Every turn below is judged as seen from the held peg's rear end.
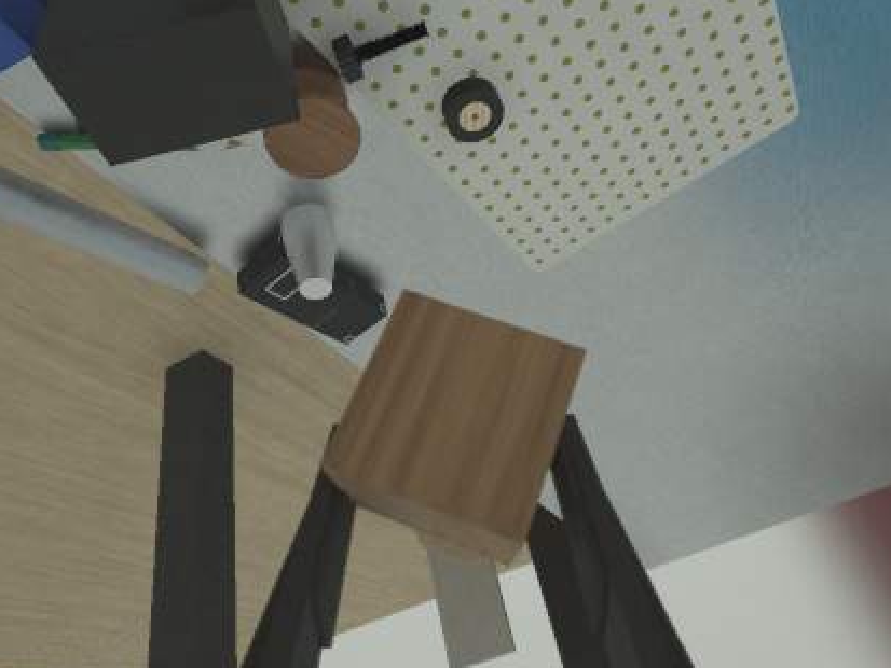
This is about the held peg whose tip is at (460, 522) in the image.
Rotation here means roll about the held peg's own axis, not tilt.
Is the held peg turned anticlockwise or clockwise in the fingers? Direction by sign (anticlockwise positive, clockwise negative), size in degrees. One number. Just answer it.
-23
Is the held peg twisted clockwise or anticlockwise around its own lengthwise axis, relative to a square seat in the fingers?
clockwise
